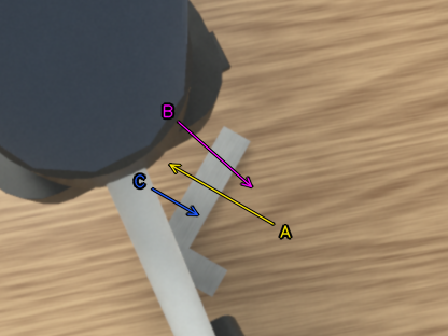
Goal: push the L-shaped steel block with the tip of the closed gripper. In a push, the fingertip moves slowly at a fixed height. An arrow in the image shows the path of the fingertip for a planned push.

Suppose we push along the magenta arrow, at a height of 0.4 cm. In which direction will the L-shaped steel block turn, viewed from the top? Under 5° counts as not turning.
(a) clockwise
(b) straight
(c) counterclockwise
a
